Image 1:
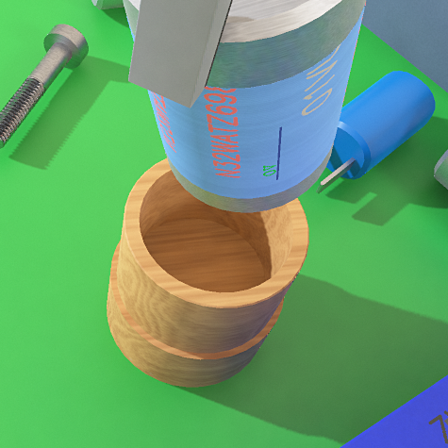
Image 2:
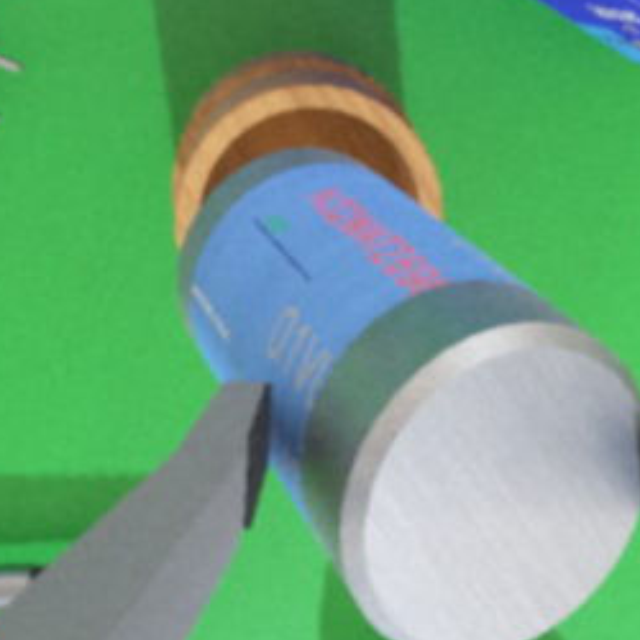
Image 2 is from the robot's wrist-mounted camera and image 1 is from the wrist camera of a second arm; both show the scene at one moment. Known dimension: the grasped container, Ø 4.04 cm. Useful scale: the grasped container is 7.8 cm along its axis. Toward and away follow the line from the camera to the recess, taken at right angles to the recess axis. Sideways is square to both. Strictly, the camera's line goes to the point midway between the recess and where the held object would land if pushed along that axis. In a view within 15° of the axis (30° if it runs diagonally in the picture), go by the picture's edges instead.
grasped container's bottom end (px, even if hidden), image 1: (246, 139)
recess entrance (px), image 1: (215, 223)
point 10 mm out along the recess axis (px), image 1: (222, 204)
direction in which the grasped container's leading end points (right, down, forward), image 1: [0.26, 0.32, 0.91]
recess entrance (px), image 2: (311, 218)
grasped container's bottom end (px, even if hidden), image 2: (290, 260)
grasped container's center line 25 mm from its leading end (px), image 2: (344, 318)
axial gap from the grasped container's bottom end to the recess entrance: 0.0328 m
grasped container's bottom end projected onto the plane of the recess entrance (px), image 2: (283, 219)
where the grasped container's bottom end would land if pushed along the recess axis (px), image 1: (222, 208)
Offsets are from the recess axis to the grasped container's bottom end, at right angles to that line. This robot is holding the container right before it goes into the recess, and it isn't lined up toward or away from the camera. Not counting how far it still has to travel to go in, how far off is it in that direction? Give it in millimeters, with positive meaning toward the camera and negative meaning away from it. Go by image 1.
-5.5 mm
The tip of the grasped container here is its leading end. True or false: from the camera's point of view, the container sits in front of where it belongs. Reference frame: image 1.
False
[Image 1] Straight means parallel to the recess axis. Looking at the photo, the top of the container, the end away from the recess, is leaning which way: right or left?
left
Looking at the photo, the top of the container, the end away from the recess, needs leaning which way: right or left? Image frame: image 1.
right
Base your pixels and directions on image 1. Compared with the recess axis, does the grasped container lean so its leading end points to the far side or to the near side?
far side
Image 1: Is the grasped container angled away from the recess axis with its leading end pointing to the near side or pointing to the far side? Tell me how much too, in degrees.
16° to the far side
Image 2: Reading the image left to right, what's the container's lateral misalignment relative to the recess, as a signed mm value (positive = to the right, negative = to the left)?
-5.5 mm
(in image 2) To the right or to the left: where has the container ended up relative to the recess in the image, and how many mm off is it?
To the left, 5.5 mm
